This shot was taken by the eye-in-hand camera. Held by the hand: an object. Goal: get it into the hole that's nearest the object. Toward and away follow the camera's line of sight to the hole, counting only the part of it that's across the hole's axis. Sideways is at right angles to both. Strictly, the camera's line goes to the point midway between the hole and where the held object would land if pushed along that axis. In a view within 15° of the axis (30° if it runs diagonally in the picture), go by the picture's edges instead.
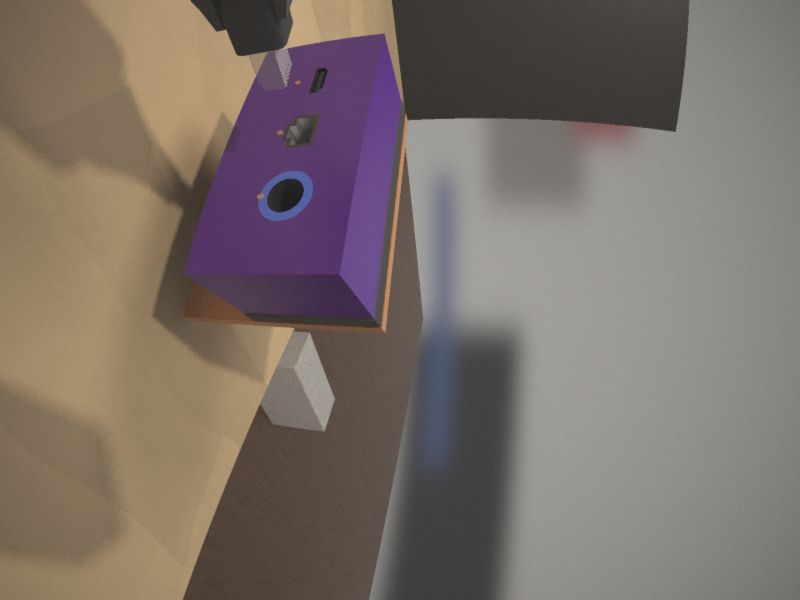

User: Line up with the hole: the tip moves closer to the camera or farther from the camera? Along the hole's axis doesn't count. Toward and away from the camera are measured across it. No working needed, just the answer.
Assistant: closer

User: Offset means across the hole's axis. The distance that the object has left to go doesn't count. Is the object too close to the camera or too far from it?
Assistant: Too far

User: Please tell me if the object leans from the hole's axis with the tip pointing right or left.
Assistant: left

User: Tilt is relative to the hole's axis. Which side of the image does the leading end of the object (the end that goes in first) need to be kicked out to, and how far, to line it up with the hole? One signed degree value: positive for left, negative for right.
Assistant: -7°

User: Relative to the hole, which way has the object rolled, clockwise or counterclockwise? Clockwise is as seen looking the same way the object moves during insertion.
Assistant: counterclockwise

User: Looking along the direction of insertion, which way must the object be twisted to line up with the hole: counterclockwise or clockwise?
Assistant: clockwise

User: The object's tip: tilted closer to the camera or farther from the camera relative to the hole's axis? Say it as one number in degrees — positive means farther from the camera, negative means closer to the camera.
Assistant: 4

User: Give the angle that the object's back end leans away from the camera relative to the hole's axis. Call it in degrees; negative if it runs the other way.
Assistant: -4
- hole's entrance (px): [303, 130]
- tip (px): [278, 77]
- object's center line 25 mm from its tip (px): [255, 9]
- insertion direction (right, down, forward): [0.18, 0.34, 0.92]
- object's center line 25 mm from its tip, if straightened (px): [243, 12]
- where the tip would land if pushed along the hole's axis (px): [302, 123]
